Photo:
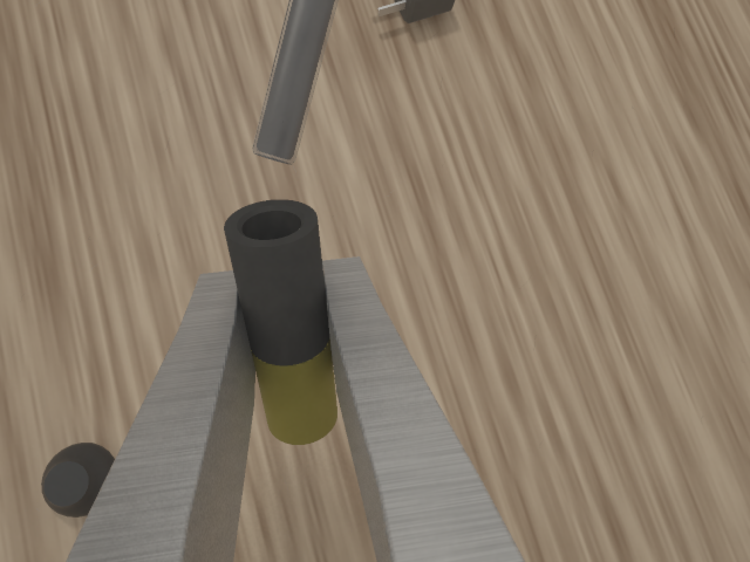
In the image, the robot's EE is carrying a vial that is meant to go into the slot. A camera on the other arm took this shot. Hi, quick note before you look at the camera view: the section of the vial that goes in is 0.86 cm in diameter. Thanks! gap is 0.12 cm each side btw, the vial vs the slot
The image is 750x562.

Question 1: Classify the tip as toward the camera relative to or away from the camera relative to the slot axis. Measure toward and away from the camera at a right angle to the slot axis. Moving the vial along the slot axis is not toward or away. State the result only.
away

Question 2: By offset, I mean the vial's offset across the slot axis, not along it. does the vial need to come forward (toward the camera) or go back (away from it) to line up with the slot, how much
forward, 11 mm

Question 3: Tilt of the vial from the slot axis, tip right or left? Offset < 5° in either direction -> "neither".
left

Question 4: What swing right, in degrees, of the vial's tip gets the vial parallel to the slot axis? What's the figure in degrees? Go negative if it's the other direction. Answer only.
23

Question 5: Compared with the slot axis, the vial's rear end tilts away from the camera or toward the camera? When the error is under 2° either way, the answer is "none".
away
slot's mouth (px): (271, 221)
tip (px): (272, 159)
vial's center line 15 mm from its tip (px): (292, 81)
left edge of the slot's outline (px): (241, 225)
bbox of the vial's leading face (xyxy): [253, 153, 292, 164]
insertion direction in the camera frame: [0.03, 0.80, 0.60]
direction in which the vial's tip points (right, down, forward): [-0.29, 0.93, 0.21]
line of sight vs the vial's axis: 87°
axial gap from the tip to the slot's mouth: 7 mm
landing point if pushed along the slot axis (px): (277, 192)
